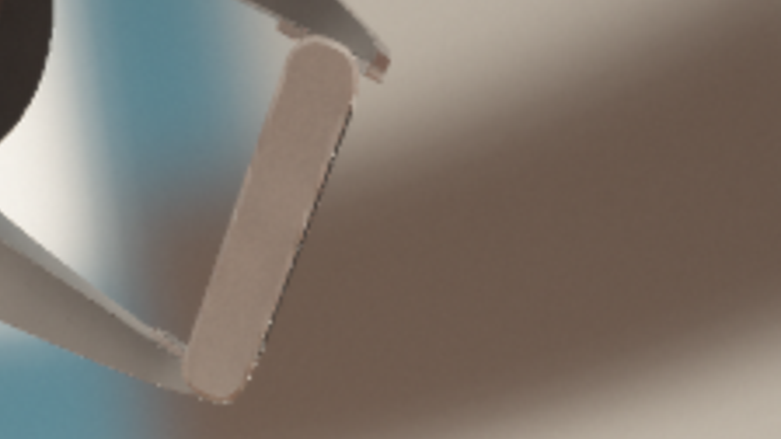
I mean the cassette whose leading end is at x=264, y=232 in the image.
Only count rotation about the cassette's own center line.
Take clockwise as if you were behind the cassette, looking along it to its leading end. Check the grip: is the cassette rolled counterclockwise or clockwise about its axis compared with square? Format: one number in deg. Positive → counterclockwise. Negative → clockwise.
-5
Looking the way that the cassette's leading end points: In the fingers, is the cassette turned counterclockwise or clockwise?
Clockwise
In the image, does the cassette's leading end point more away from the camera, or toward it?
Toward
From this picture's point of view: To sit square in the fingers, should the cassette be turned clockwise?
Yes
